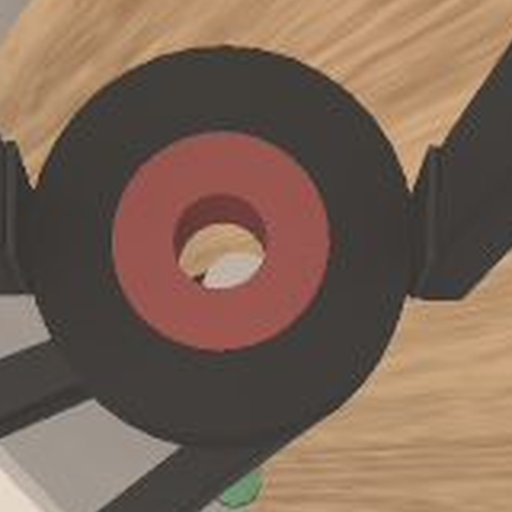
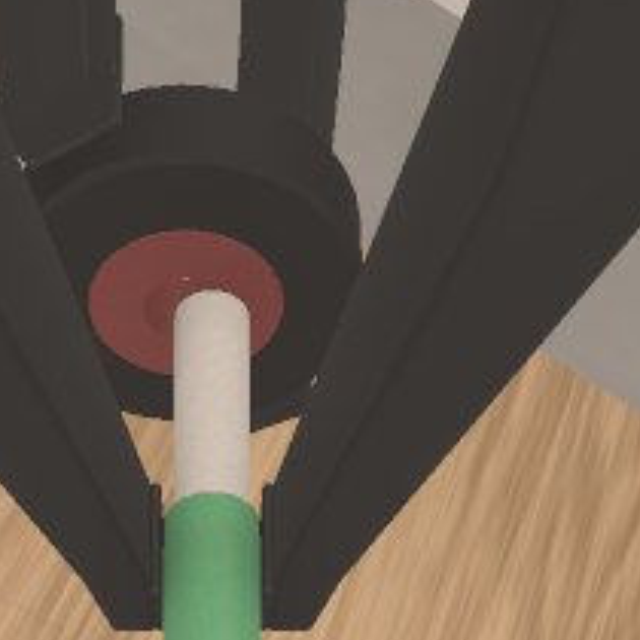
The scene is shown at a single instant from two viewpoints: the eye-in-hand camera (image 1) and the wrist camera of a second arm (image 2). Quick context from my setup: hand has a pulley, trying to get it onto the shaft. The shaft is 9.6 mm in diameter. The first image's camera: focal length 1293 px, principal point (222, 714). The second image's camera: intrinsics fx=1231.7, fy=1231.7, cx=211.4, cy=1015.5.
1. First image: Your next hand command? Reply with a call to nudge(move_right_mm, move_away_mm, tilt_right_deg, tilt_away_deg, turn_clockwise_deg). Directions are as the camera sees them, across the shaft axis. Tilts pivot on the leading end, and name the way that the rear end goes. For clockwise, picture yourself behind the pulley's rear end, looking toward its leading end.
nudge(2.3, -2.5, 2, 0, 0)
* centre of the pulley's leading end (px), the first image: (222, 268)
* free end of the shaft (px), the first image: (241, 290)
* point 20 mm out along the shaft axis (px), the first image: (243, 231)
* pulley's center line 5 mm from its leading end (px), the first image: (221, 254)
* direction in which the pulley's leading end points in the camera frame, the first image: [0.03, -0.01, 1.00]
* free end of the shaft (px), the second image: (211, 319)
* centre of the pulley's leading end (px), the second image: (186, 309)
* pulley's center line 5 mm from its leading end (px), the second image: (185, 275)
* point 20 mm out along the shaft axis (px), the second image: (211, 189)
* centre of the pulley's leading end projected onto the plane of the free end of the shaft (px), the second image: (186, 315)
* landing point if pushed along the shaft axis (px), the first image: (222, 270)
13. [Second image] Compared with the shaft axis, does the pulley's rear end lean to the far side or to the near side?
near side
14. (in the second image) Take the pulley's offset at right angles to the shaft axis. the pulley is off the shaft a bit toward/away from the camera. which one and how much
toward, 1 mm
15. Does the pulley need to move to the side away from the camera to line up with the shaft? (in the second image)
Yes
